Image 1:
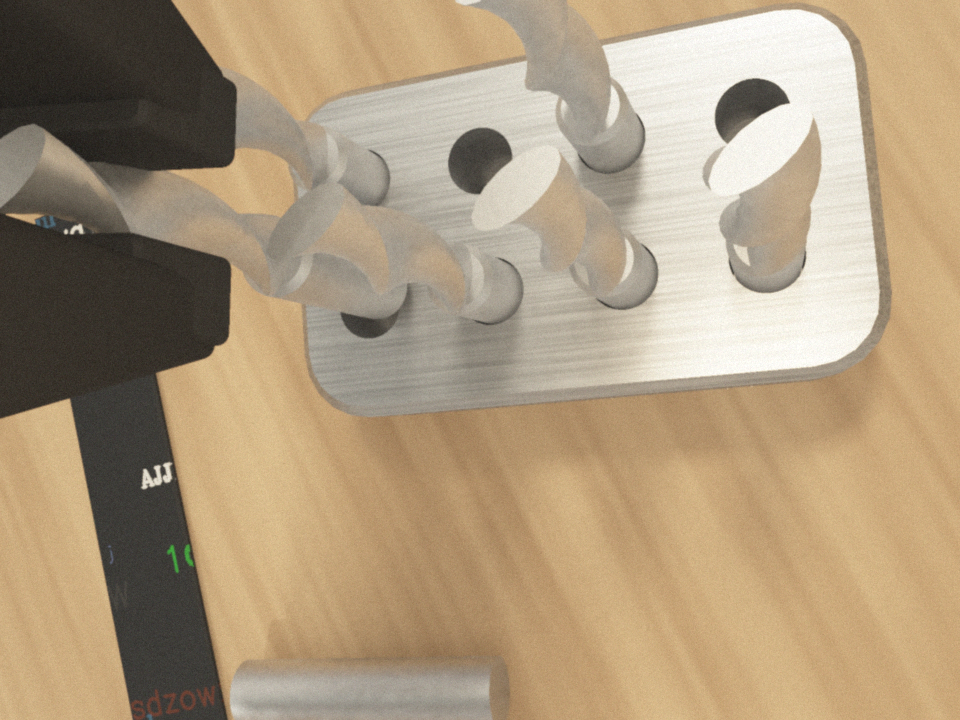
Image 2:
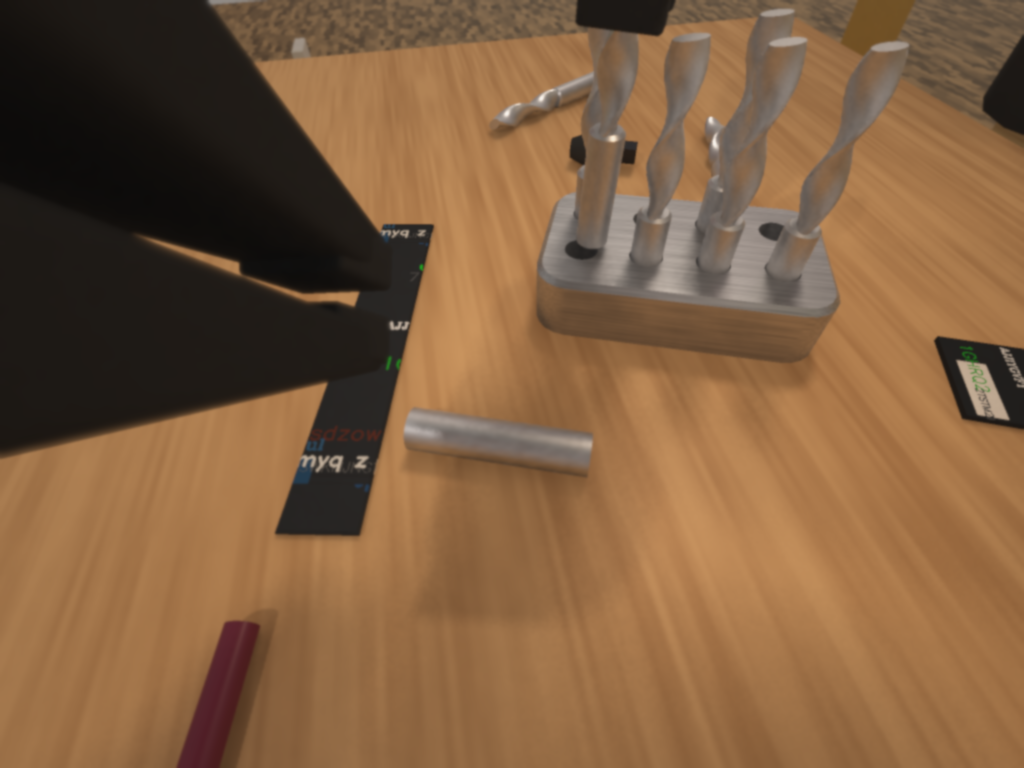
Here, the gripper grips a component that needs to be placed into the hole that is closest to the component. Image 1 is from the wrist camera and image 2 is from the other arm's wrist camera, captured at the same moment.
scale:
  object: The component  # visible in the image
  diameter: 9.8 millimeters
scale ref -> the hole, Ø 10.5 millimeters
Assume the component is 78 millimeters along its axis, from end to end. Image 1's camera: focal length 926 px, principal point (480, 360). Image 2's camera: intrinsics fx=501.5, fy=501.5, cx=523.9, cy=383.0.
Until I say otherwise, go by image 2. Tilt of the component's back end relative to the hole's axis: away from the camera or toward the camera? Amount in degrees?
0°

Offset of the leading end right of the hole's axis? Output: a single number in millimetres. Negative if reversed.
3

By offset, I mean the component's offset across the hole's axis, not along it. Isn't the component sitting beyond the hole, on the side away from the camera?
Yes

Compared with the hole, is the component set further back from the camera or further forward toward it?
Further back

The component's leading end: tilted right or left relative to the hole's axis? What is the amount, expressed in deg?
2° left
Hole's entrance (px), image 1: (369, 306)
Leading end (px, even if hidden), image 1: (379, 288)
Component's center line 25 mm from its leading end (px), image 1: (309, 267)
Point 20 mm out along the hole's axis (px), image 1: (309, 292)
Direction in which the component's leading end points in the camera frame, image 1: [0.26, 0.04, 0.96]
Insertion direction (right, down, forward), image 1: [0.30, 0.04, 0.95]
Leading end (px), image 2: (591, 241)
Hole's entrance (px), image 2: (581, 249)
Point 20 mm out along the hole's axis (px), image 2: (586, 191)
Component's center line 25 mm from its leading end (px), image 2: (602, 166)
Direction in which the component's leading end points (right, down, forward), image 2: [-0.02, 0.62, 0.78]
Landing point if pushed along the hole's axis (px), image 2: (590, 246)
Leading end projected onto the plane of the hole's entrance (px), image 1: (384, 289)

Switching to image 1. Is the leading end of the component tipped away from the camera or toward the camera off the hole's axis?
Away

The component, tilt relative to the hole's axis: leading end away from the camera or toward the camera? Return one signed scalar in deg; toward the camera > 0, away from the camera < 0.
-2

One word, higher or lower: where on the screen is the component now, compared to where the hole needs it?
higher
